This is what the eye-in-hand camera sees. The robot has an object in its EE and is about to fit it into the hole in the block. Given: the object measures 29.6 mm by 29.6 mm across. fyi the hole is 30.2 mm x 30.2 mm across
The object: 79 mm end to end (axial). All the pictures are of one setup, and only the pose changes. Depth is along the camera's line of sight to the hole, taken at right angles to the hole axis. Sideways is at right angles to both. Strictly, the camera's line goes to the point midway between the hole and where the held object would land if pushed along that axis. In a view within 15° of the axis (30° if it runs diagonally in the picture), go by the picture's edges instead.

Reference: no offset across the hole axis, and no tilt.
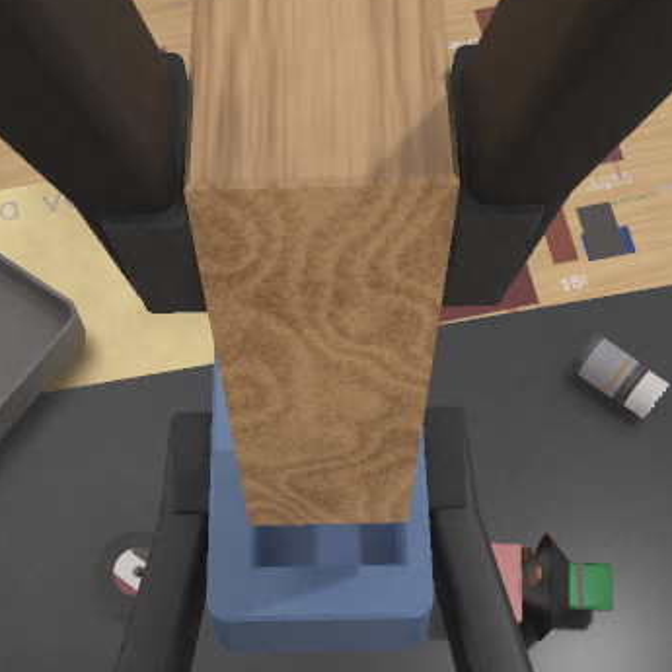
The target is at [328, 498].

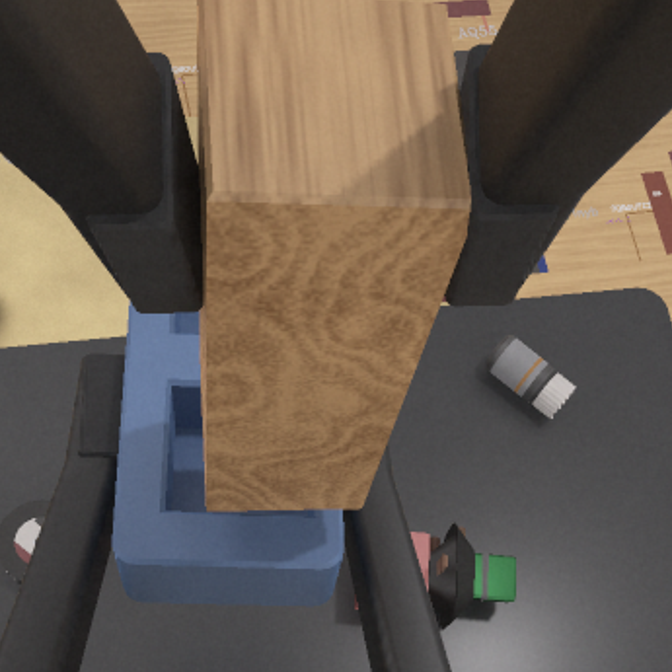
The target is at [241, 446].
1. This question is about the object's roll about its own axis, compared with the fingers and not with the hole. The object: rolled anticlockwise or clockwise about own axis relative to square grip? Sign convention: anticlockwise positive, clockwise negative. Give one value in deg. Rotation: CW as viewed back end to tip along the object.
3
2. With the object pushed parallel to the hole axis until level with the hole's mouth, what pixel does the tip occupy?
[277, 472]

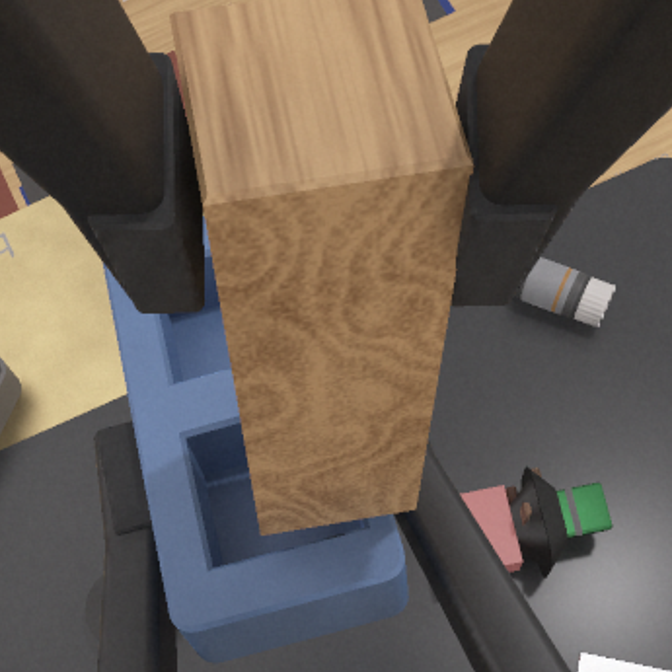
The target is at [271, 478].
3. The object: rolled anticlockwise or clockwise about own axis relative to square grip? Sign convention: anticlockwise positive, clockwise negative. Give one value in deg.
9
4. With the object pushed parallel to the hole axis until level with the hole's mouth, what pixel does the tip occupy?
[326, 464]

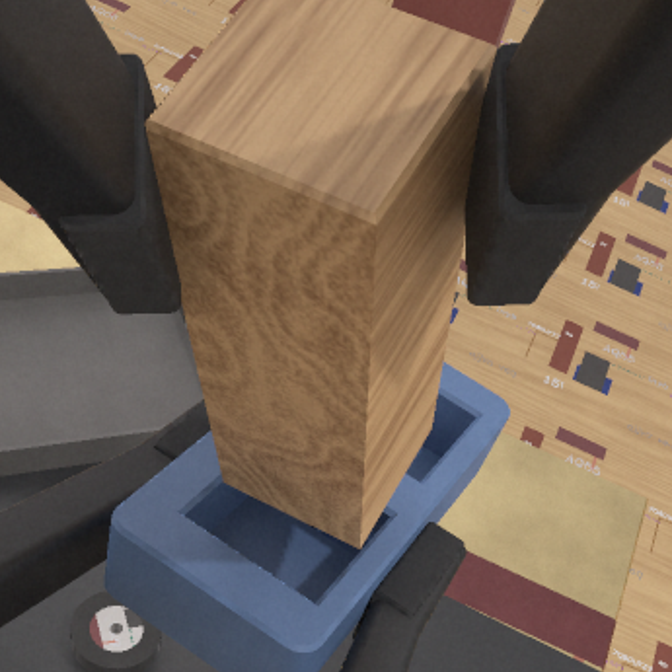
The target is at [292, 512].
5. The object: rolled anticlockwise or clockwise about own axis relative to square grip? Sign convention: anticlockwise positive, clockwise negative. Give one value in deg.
-30
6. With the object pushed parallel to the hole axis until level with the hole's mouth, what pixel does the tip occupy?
[316, 490]

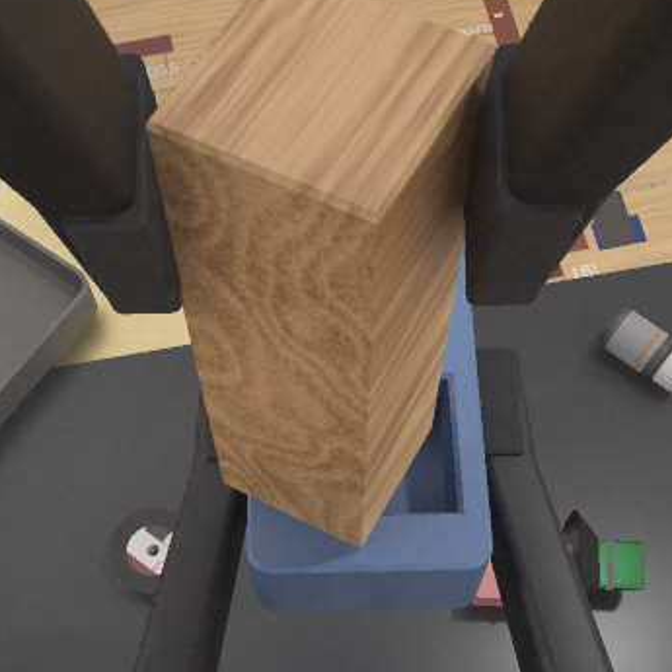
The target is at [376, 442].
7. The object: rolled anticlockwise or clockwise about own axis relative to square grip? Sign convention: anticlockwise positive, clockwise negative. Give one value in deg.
-29
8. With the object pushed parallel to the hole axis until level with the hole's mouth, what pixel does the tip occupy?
[328, 457]

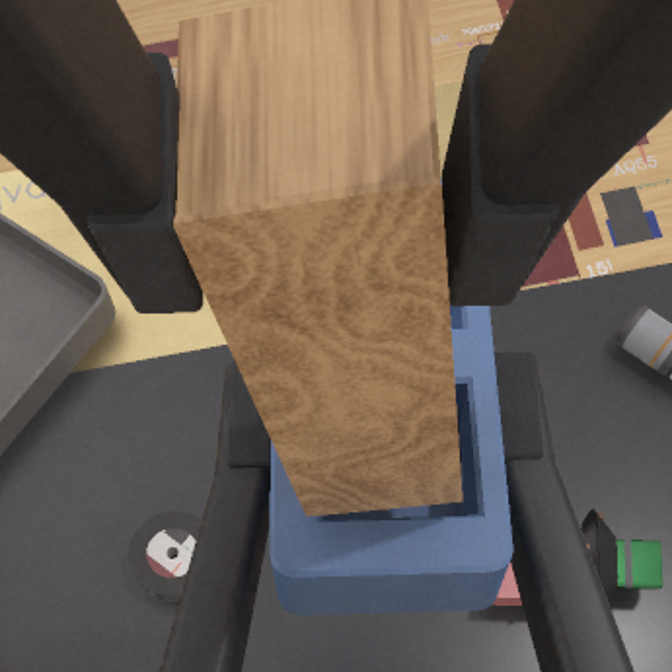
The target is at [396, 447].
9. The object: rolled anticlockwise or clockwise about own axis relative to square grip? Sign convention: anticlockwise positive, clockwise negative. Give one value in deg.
0
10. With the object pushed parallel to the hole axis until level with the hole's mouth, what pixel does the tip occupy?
[380, 450]

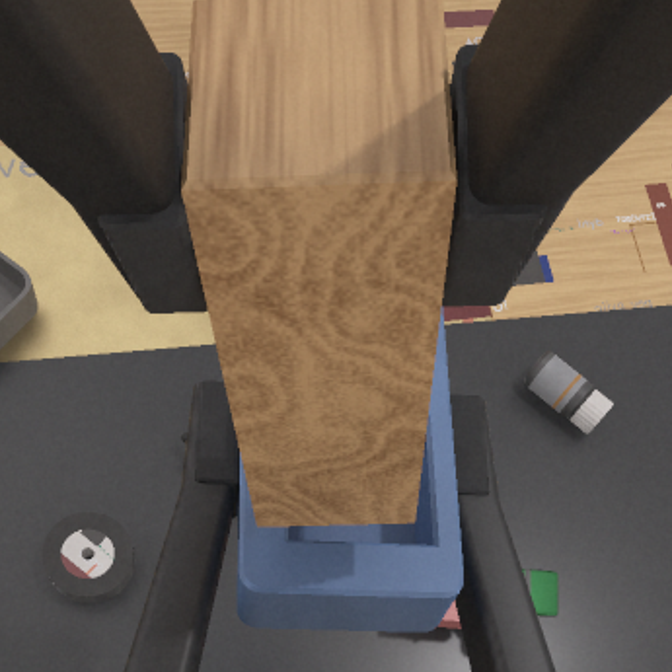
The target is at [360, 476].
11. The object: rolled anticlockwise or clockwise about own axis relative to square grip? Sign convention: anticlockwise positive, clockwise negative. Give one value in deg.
0
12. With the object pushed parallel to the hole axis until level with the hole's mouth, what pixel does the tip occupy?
[326, 494]

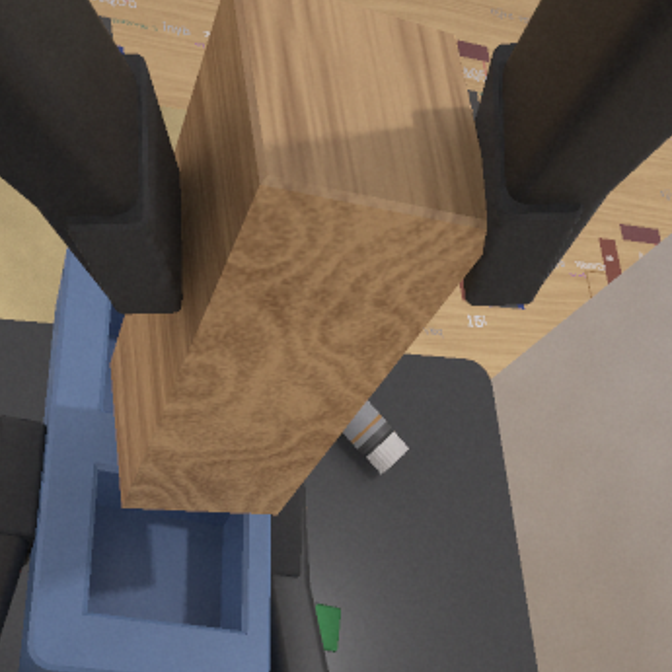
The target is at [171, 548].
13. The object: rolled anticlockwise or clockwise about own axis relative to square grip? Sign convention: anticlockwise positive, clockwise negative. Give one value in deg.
7
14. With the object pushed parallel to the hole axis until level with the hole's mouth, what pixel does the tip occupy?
[176, 476]
